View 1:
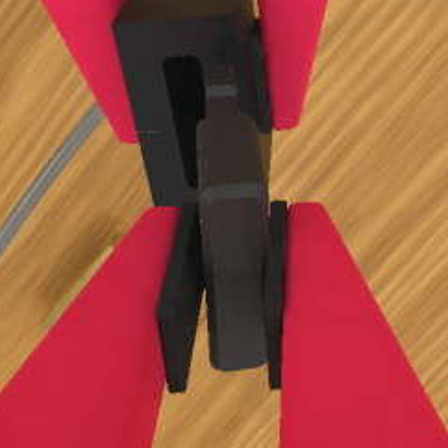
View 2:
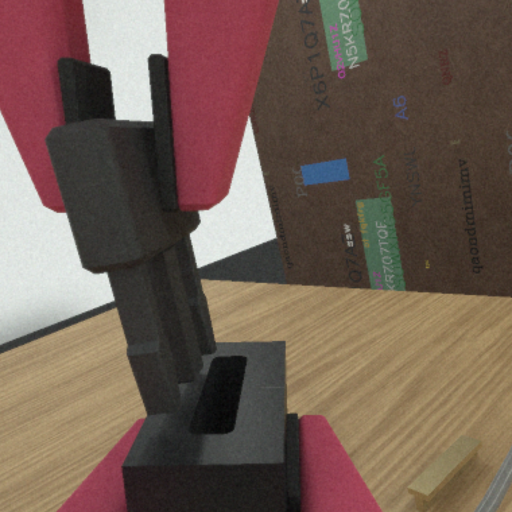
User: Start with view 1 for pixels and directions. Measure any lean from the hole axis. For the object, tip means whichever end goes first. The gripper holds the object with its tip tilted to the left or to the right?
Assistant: The tip is tilted to the left.
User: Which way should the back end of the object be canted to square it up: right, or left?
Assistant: It should be canted left.
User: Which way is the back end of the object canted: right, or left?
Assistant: It's canted right.
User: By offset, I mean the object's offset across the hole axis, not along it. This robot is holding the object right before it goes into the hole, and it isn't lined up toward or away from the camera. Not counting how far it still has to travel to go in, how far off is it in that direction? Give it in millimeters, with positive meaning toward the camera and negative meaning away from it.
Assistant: +2.8 mm
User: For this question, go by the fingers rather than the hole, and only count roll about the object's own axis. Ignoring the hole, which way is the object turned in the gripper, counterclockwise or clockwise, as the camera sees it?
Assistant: It's turned clockwise in the gripper.
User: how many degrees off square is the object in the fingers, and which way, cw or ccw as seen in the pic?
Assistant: 2.5° cw
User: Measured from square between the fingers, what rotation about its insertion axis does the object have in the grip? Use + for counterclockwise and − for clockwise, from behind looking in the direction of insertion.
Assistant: -2.5°
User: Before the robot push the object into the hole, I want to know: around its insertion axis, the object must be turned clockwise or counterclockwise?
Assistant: Counterclockwise
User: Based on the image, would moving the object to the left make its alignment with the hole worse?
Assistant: No
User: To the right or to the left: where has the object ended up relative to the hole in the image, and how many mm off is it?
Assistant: To the right, 4.0 mm
